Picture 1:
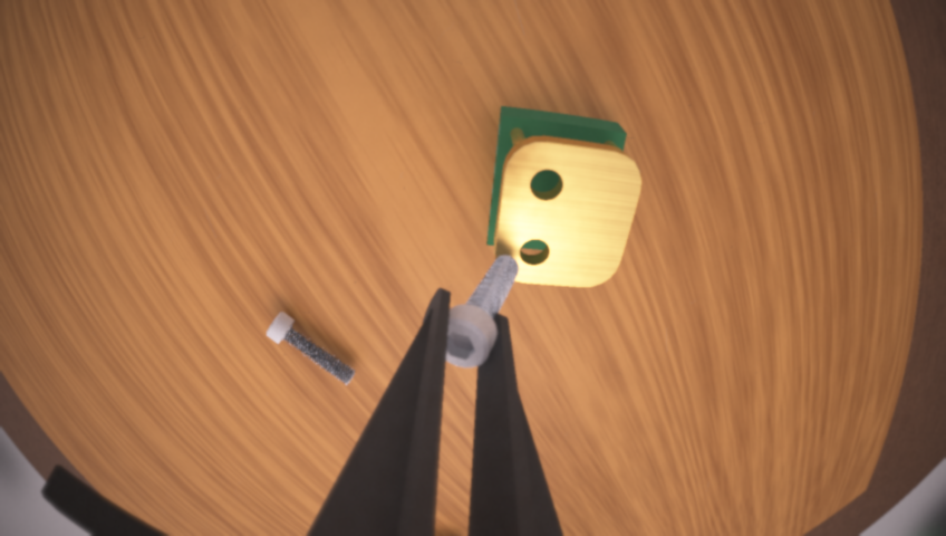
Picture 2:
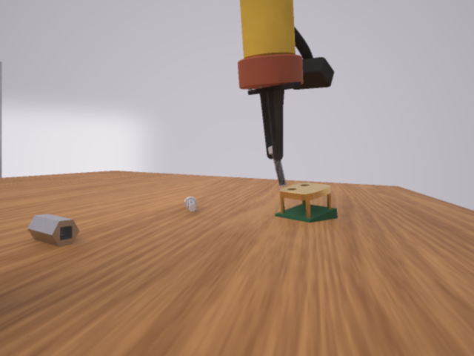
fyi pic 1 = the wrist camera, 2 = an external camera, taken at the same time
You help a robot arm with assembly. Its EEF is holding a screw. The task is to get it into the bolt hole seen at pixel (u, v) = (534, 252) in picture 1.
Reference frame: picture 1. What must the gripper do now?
Swing the screw's rear end 15° to the right and 11° further from the camera, pivoting on its tip. Move the screw 11 mm to the right and 2 mm nearer to the camera. Then slide it straight in.
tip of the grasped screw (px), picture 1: [506, 267]
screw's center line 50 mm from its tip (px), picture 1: [459, 344]
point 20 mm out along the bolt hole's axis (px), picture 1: [541, 283]
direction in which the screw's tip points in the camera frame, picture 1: [0.31, -0.39, 0.87]
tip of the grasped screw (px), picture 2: [282, 186]
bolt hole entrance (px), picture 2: [291, 189]
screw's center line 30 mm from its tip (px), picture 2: [277, 162]
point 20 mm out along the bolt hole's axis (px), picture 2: [291, 173]
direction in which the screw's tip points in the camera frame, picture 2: [0.21, 0.97, -0.09]
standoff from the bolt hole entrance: 4 mm
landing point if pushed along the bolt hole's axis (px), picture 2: [283, 189]
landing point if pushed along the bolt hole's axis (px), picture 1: [506, 261]

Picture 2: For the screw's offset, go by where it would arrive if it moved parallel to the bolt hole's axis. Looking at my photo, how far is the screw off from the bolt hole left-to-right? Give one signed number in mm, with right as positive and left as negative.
-11 mm
